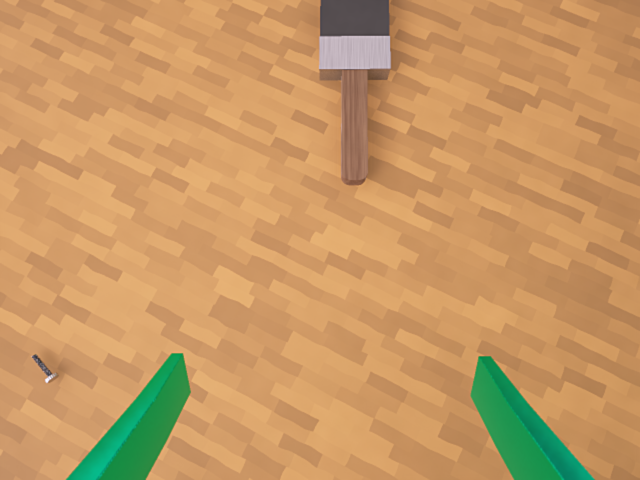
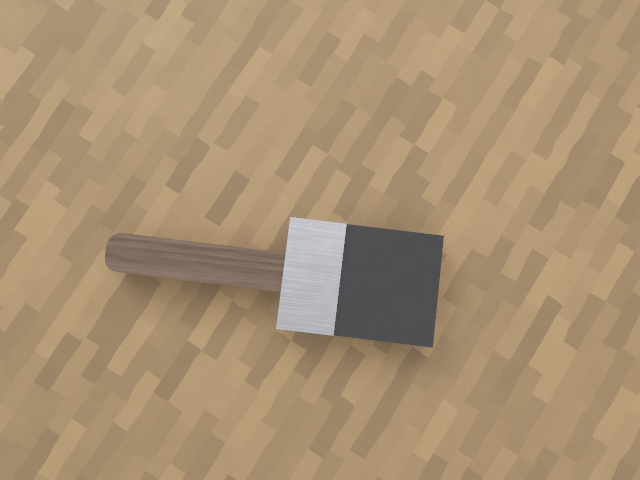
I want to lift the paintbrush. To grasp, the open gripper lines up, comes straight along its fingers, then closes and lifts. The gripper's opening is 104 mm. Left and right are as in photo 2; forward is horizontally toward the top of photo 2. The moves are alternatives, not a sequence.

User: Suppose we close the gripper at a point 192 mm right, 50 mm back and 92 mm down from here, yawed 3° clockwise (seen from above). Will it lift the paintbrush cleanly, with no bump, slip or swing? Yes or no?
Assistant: Yes

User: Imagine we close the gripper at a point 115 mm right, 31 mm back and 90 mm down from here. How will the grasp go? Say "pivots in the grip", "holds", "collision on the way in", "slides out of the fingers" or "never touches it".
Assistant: holds

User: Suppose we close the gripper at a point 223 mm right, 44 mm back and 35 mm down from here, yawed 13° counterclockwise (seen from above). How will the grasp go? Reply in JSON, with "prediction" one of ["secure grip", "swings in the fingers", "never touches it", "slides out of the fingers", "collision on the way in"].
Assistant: {"prediction": "never touches it"}

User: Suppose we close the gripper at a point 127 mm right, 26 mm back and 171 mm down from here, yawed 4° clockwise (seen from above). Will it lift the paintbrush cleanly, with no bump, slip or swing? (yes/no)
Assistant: no

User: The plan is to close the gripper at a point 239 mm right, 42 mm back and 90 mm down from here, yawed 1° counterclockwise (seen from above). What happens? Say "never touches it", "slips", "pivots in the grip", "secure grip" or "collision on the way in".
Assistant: secure grip

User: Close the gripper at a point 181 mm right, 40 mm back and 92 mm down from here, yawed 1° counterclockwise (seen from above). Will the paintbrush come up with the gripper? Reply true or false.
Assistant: true

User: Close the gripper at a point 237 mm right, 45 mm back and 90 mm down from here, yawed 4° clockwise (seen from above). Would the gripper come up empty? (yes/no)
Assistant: no

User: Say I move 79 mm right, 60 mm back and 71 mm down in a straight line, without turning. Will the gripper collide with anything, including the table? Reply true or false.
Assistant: false

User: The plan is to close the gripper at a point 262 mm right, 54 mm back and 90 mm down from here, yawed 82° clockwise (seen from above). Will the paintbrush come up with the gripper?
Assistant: No.

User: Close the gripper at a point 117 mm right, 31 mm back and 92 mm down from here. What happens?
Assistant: It's held firmly, and lifts cleanly.
